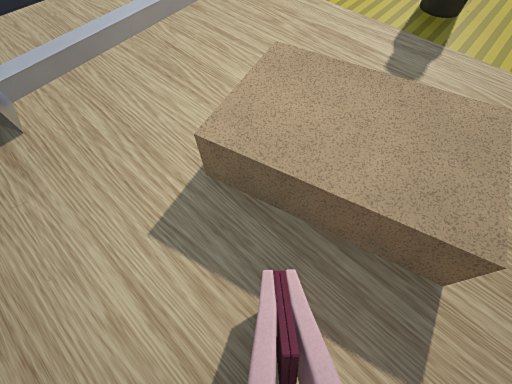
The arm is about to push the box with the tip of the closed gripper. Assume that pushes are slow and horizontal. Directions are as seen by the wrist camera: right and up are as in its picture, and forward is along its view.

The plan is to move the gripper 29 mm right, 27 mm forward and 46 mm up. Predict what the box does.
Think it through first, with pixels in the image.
The push goes from (278, 288) to (327, 183).
In the image, it goes mostly up.
The center of mass is at (347, 145). Projected to the push's height, it's at (343, 153).
The push's line passes through the center of mass.
Pushing up, through the center of mass, slides it with almost no turn.
Answer: It slides along with almost no turn.

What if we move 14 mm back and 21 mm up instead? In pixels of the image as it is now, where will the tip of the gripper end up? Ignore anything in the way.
(281, 246)
